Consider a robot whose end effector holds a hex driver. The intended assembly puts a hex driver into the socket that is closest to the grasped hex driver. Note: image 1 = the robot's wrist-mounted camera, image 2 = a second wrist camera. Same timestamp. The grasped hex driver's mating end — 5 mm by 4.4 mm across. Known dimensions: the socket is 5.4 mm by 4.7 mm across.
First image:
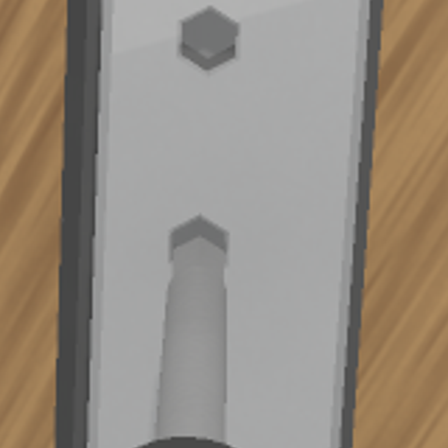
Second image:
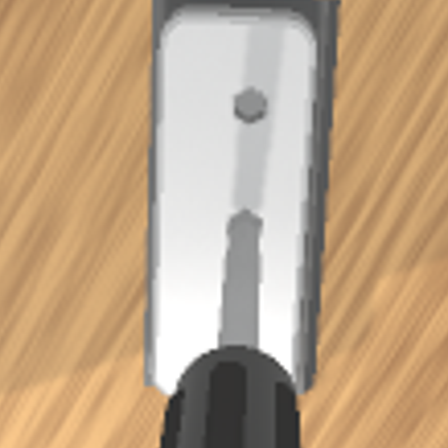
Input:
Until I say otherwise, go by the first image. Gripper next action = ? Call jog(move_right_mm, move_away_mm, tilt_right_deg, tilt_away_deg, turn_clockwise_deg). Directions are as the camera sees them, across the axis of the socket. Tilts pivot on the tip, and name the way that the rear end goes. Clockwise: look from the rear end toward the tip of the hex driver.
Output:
jog(0.0, 0.0, 0, 0, 0)
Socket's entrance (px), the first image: (198, 248)
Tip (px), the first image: (198, 263)
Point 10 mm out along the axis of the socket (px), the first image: (197, 279)
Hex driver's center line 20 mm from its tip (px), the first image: (195, 329)
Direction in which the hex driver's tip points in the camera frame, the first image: [0.00, -0.36, 0.93]
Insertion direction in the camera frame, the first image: [0.00, -0.36, 0.93]
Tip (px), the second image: (243, 236)
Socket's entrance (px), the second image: (244, 227)
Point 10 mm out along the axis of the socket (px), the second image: (243, 246)
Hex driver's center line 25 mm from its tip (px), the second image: (241, 288)
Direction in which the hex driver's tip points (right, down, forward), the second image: [0.01, -0.37, 0.93]
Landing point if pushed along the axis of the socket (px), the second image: (244, 227)
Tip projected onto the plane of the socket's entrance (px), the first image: (199, 248)
